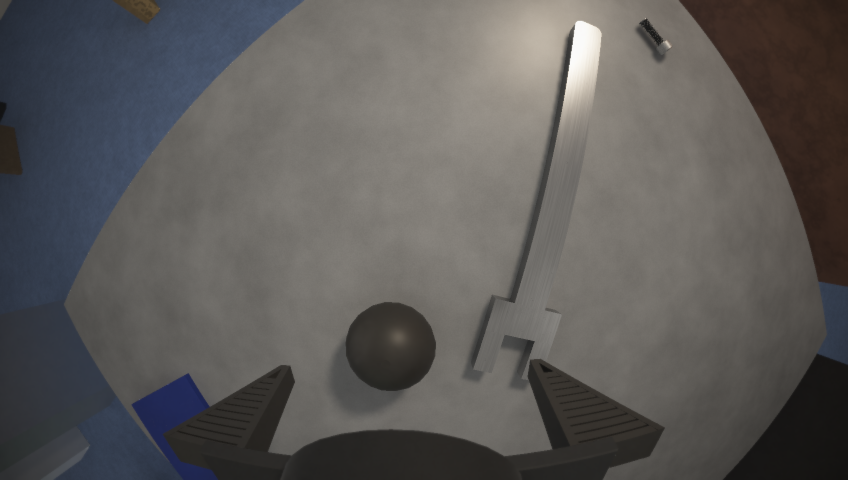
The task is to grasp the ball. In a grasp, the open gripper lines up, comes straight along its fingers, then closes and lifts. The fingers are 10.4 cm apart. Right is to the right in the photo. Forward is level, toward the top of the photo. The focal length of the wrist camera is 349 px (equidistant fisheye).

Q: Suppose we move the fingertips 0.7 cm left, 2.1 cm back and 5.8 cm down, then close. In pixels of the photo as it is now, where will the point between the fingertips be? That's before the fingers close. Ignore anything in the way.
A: (402, 366)

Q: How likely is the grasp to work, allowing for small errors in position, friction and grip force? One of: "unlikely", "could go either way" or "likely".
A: could go either way

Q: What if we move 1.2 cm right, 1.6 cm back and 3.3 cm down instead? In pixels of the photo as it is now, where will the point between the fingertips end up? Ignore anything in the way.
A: (434, 378)

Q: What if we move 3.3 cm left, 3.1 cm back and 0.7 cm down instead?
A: (342, 423)

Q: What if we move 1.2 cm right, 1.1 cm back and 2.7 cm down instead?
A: (434, 373)

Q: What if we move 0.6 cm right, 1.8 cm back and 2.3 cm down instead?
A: (423, 389)

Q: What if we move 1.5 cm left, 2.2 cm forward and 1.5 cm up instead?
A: (365, 339)

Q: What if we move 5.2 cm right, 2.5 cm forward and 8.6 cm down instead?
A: (493, 283)

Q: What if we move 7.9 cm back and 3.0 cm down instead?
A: (413, 471)
